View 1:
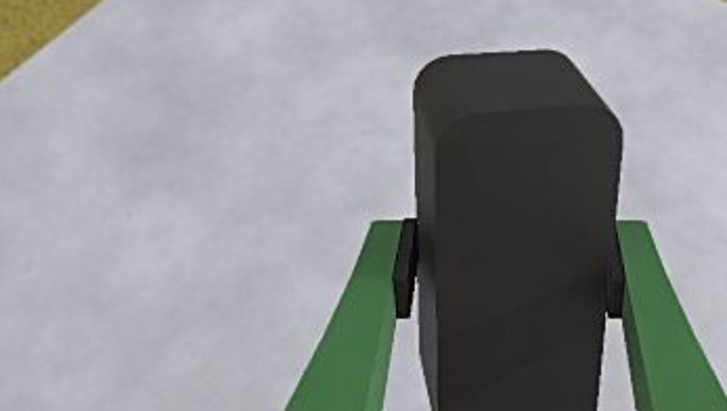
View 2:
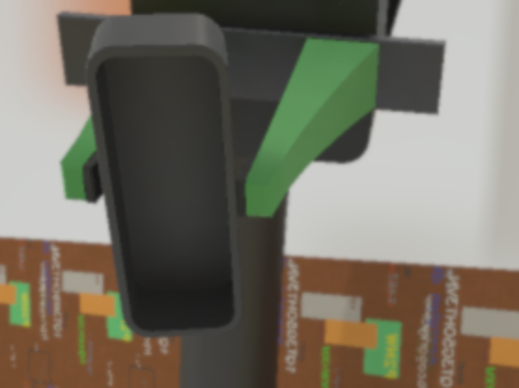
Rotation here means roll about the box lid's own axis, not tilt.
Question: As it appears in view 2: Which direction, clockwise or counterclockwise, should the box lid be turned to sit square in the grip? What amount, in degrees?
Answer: Clockwise, 2°
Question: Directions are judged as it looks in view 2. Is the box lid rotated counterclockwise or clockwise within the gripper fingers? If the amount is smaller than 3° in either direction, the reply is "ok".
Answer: ok
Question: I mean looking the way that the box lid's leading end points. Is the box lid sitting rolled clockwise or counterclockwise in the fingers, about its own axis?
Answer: Clockwise
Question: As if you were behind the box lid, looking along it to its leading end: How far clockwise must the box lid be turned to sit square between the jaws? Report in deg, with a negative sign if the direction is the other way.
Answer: -2
